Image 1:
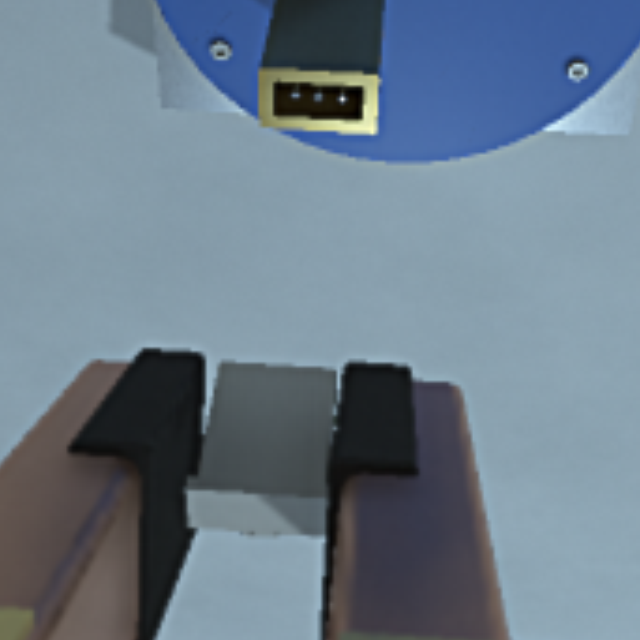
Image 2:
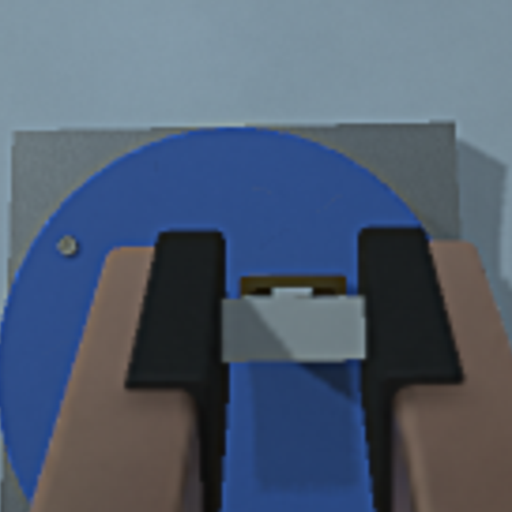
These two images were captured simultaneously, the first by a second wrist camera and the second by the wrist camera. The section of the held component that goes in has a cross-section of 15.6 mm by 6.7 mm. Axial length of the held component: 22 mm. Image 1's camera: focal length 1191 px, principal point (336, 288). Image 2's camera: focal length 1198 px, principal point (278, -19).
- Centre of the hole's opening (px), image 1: (318, 101)
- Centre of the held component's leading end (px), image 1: (278, 381)
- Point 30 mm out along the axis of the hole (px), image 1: (303, 202)
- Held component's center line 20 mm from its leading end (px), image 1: (261, 499)
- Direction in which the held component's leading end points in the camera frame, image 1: [0.06, -0.65, 0.76]
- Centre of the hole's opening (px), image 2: (292, 307)
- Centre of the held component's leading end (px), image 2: (293, 321)
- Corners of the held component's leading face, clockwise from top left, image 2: (236, 298), (348, 295), (350, 346), (237, 348)
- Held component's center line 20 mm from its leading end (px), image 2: (293, 328)
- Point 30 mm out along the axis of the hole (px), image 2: (293, 312)
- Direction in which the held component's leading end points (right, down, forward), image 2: [0.01, 0.24, 0.97]
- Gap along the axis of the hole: 69.8 mm
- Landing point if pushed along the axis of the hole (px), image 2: (292, 307)
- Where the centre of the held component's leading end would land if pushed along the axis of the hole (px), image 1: (318, 101)

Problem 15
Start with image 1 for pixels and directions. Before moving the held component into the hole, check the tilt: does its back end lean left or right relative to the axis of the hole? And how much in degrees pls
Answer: 0°
